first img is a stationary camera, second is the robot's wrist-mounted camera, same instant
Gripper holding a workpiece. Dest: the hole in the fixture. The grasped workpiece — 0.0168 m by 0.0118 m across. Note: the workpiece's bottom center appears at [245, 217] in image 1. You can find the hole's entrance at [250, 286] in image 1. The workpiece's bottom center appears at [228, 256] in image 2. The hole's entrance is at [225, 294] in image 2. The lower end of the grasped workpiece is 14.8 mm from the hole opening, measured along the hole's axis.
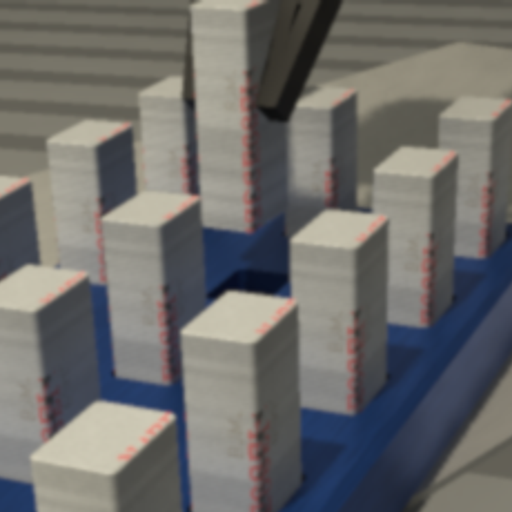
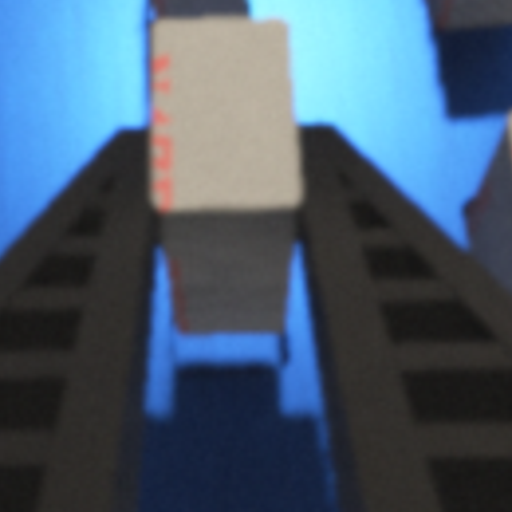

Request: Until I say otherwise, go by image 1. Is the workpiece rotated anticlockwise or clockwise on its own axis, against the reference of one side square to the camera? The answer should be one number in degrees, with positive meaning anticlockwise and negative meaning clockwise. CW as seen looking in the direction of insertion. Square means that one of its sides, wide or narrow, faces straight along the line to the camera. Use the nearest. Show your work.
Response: Across its bottom, its midline runs from [220, 214] to [271, 221]
Square to the camera, that would run from [216, 218] to [274, 216]
So it's rolled about 28° clockwise
Answer: -28
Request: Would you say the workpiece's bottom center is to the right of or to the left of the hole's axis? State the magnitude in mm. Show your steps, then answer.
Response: Bottom at [245, 217], hole at [250, 286]
Gap along the axis ≈ 14.8 mm
Pushed straight in, it lands at [247, 286]
Its miss has a component of 2.5 px to the left
Scale that way ≈ 4.79 px/mm
Offset = 2.5 / 4.79 = 0.5 mm
Answer: left, 0.5 mm
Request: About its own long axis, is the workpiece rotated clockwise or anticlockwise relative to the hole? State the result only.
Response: clockwise
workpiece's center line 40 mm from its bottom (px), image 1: [238, 11]
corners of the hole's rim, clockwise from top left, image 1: [202, 298], [239, 268], [296, 275], [262, 306]
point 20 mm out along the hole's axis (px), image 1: [247, 192]
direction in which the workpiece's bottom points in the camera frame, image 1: [0.04, 0.86, 0.51]
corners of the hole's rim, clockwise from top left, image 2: [162, 222], [274, 213], [292, 370], [174, 380]
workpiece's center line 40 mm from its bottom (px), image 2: [224, 120]
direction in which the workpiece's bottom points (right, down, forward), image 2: [0.05, 0.49, 0.87]
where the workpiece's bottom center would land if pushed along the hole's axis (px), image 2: [229, 292]
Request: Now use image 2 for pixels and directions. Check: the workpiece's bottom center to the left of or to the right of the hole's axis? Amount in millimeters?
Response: right, 0.5 mm
